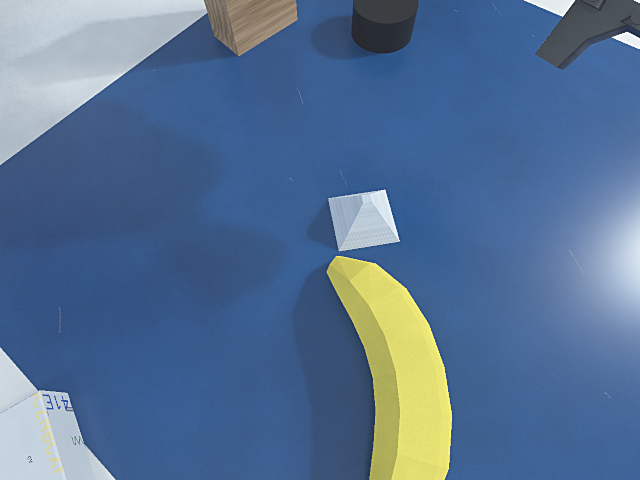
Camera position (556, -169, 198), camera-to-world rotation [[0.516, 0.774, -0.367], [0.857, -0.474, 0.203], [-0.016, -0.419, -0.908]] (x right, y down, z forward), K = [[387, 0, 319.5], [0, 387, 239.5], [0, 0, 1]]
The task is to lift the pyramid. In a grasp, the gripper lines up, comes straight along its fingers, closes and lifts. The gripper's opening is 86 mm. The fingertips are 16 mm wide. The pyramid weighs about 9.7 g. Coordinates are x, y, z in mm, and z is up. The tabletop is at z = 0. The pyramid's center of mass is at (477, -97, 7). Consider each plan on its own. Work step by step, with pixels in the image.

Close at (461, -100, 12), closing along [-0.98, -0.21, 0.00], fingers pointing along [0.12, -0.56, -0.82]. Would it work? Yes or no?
Open fingertips: (293, 145) and (400, 239)
Their height above the table: 12 mm
Way in: clear.
The fingers overlap it by 10 mm from their tips.
They meet a corner or a slope.
That's too steep for friction to hold.
Answer: No

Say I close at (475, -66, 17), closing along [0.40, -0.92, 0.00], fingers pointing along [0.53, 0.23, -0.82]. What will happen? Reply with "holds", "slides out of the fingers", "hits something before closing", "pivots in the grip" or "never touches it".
Open fingertips: (367, 232) and (445, 126)
Their height above the table: 17 mm
Way in: clear.
The fingers overlap it by 13 mm from their tips.
They meet a corner or a slope.
That's too steep for friction to hold.
Answer: slides out of the fingers
